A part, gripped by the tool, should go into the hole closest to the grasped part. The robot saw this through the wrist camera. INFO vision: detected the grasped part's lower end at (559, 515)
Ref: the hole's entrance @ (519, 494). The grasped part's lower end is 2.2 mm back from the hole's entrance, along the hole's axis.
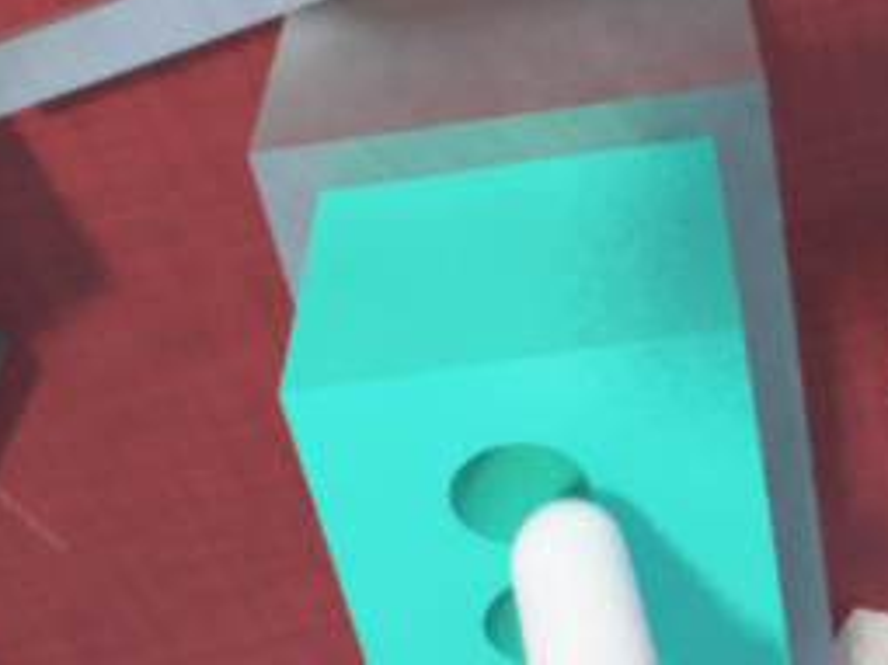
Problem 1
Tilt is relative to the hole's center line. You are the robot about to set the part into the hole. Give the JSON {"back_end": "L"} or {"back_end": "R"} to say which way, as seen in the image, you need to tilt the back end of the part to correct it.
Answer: {"back_end": "L"}
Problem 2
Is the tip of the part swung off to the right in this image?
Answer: No.
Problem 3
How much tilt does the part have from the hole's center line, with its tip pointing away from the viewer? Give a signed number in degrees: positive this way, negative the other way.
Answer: 1
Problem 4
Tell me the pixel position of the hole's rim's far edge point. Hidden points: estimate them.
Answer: (519, 544)
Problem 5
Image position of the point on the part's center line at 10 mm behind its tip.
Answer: (586, 636)
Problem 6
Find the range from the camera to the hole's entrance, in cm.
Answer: 12.5 cm
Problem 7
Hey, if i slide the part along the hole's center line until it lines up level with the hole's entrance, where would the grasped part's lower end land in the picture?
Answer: (558, 490)
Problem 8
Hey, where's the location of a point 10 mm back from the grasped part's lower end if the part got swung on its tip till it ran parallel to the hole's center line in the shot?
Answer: (560, 640)
